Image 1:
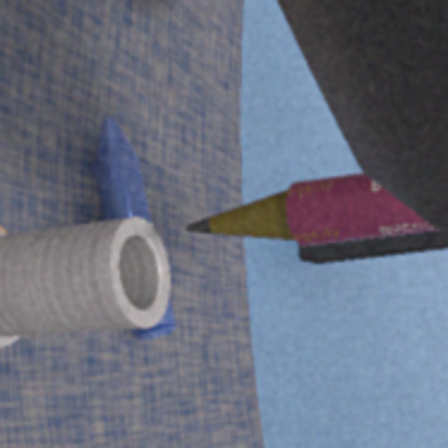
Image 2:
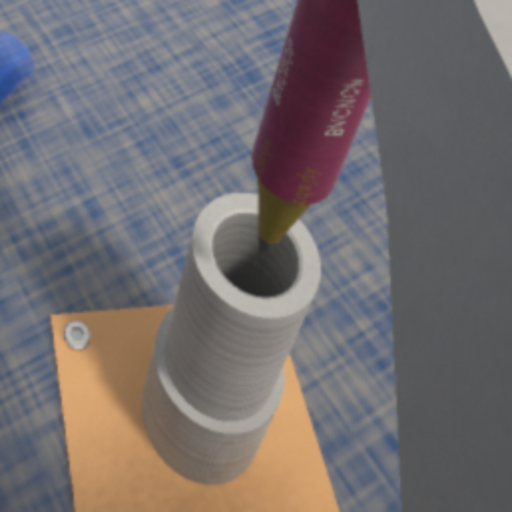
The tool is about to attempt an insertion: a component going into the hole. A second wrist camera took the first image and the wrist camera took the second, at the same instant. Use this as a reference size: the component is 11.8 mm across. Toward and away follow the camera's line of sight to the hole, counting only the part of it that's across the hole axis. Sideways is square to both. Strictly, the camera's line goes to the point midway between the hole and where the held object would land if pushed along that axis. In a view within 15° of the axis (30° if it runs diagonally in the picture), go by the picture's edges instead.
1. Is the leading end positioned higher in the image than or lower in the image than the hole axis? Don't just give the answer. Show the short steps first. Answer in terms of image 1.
Leading end at x=187, y=228, hole at x=141, y=272
Gap along the axis ≈ 15.3 mm
Pushed straight in, it lands at x=125, y=236
Its miss has a component of 37.5 px up in the image
Scale that way ≈ 5.07 px/mm
Offset = 37.5 / 5.07 = 7.4 mm
So: Higher
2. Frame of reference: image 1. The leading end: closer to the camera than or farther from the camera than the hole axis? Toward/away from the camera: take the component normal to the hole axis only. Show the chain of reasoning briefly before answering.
Image 1: leading end at x=187, y=228, hole at x=141, y=272
Image 2: leading end at x=262, y=252, hole at x=255, y=251
Let g be the gap along the axis, d the offset away from image 1's camera, and s the offset downward in image 1
s ≈ -7.4 mm
In image 1 it looks 10.1 mm out along the axis: 0.83 g + 0.56 d + 0.01 s = 10.1
In image 2 it looks 1.0 mm across the axis (right is positive): -0.91 d + 0.41 s = 1.0
Solving: g = 15.2 mm, d = -4.4 mm
So: Closer
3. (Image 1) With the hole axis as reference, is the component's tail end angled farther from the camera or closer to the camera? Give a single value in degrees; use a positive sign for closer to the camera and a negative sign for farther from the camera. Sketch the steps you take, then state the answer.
If it were straight, the component would be seen about 59° from end-on
It's seen about 59° from end-on
Its tail end leans 59 - 59 = 0°
So: 0
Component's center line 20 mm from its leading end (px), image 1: x=277, y=216
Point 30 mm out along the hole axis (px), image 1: x=267, y=258
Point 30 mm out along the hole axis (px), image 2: x=288, y=155
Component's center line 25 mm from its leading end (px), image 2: x=293, y=164
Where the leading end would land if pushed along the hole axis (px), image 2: x=246, y=298
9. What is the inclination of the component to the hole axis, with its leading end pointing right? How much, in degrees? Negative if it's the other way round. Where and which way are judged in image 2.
0
